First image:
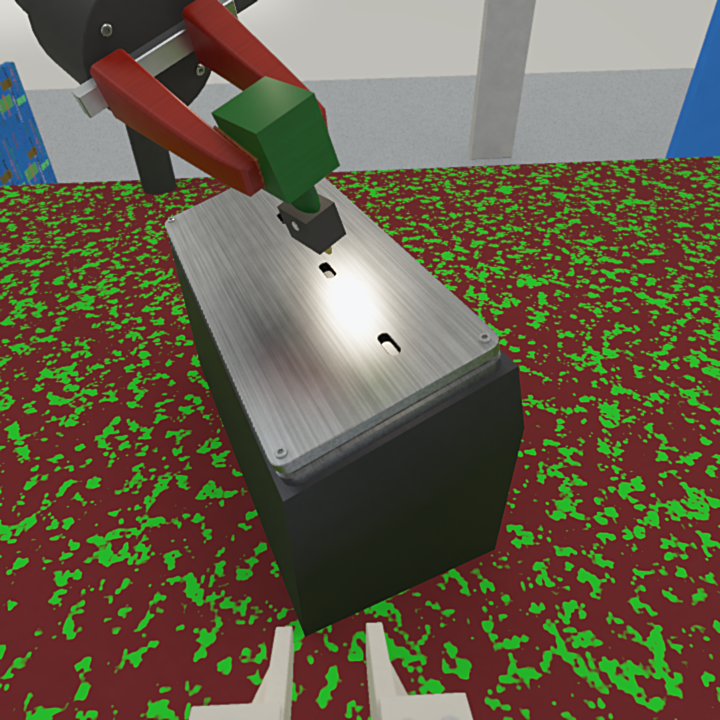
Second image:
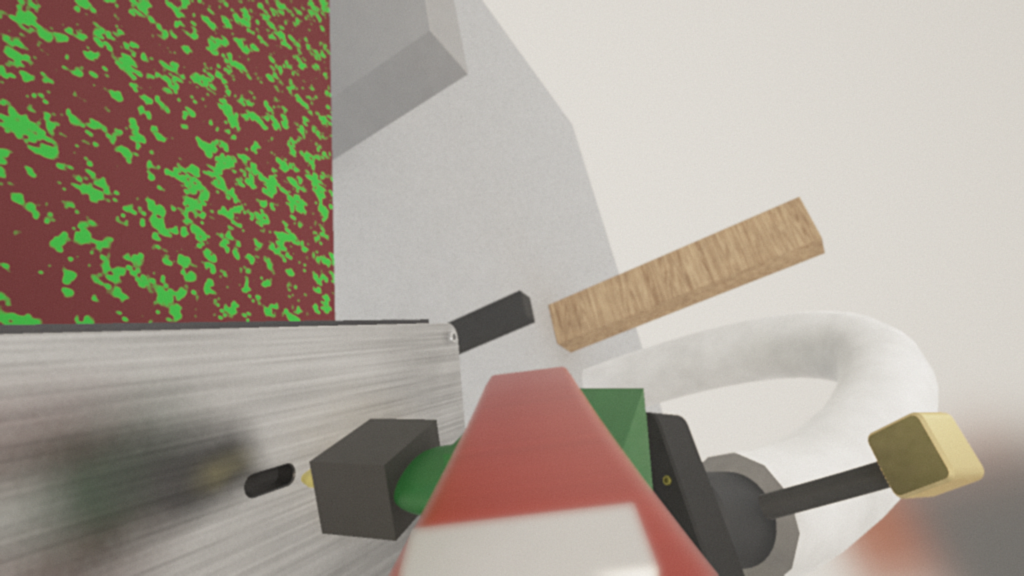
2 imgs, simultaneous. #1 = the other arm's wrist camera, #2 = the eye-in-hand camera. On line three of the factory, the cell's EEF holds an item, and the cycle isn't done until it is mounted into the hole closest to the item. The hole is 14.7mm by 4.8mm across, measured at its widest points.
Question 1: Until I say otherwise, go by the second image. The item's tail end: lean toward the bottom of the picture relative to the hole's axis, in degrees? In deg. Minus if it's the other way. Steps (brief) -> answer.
Tip at (315, 470)
30 mm back along its center line: (430, 476)
If it were straight, that would be at (424, 470)
The difference has a component of 5.4 px toward the bottom of the picture
At about 4.93 px/mm, that's 5.4 / 4.93 = 1.1 mm
Its tail end leans asin(1.1 / 30) = 2° that way, so its tip points toward the top of the picture
Answer: 2
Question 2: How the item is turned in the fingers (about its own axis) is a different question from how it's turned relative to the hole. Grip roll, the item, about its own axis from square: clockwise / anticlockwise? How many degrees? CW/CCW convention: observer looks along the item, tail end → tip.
2 degrees clockwise
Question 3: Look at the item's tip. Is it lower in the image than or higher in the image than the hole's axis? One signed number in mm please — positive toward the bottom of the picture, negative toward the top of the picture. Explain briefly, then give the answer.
Tip at (315, 470), hole at (271, 479)
Gap along the axis ≈ 12.2 mm
Pushed straight in, it lands at (276, 469)
Its miss has a component of 10.4 px toward the top of the picture
Scale that way ≈ 4.43 px/mm
Offset = 10.4 / 4.43 = 2.3 mm
Answer: -2.3
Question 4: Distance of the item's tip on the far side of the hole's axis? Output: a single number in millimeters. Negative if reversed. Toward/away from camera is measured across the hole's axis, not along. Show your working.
The second image: tip at (315, 470), hole at (271, 479)
The first image: tip at (324, 250), hole at (327, 270)
Let g be the gap along the axis, d the offset away from the second image's camera, and s the offset downward in the second image
s ≈ -2.4 mm
In the second image it looks 9.3 mm out along the axis: 0.69 g + 0.72 d + 0.01 s = 9.3
In the first image it looks 9.3 mm out along the axis: 0.82 g - 0.57 d + 0.03 s = 9.3
Solving: g = 12.3 mm, d = 1.2 mm
Answer: 1.2
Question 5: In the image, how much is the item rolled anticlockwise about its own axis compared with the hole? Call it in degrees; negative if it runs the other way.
13
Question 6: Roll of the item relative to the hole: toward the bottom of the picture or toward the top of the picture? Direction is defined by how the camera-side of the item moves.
Down
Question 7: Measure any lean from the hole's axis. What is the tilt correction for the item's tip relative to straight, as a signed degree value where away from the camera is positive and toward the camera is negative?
+5°
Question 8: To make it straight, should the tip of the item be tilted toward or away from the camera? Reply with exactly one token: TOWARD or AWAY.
AWAY
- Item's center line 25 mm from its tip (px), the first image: (306, 207)
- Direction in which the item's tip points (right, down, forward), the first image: [0.28, 0.60, 0.75]
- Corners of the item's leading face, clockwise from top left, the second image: (300, 475), (328, 455), (329, 464), (302, 485)
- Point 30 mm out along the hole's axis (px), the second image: (373, 481)
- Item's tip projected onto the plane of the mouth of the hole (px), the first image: (332, 270)
